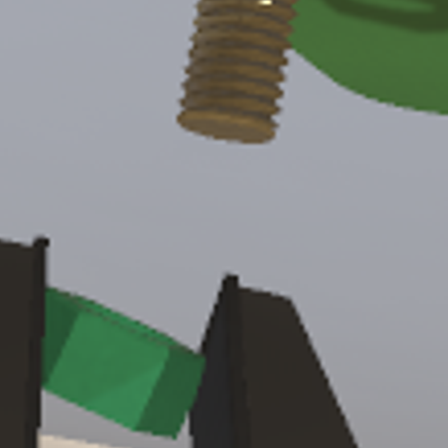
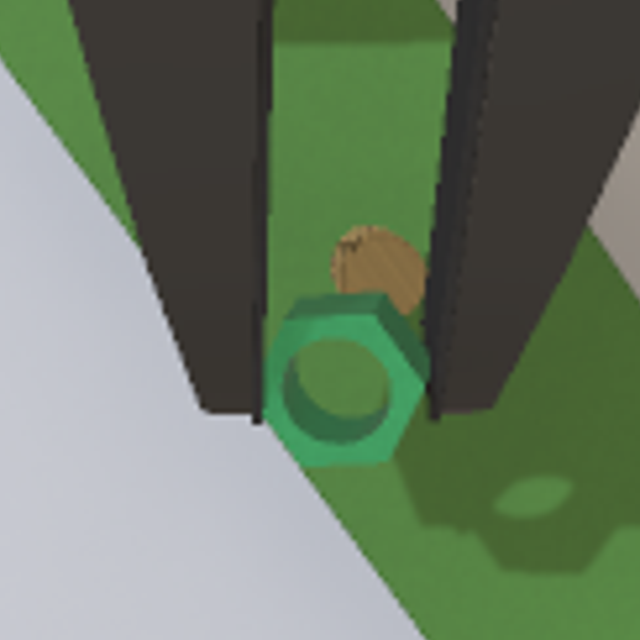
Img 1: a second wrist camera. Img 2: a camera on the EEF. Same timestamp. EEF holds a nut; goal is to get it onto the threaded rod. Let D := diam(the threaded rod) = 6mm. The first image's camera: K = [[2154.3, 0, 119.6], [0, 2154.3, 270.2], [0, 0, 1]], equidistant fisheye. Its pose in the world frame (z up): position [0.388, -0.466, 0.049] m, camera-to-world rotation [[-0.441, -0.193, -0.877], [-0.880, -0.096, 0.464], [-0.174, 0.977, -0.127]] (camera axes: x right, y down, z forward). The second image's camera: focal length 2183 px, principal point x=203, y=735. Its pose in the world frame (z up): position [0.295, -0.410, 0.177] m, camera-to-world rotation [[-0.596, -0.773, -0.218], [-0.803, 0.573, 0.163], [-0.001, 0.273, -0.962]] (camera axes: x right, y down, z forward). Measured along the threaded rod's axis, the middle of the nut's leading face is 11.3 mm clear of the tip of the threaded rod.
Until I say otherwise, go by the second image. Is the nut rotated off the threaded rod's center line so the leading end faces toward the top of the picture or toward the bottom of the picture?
Up

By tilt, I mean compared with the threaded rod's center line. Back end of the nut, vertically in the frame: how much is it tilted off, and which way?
12.2°, down

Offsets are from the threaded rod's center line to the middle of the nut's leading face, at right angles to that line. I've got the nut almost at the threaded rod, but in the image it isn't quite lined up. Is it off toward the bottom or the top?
bottom

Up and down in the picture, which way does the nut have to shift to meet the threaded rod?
Up

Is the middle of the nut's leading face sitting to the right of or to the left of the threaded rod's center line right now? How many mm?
3.0 mm left
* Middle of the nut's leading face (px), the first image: x=126, y=321
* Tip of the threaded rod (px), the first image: x=225, y=131
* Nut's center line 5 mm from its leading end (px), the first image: x=90, y=399
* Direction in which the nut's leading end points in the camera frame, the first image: [0.41, -0.91, -0.05]
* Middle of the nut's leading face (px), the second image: x=349, y=365
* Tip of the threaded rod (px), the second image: x=384, y=279
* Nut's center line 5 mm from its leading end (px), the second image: x=336, y=391
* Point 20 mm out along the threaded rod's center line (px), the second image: x=411, y=303
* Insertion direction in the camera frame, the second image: [0.00, -0.27, 0.96]
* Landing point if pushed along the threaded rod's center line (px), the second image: x=339, y=347
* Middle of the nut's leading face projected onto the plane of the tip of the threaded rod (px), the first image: x=159, y=133

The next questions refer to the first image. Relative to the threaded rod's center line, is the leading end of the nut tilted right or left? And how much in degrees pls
14.7° right

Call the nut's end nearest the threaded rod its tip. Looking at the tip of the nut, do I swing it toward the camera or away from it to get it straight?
Away

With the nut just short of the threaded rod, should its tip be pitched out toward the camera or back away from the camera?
Back away from the camera
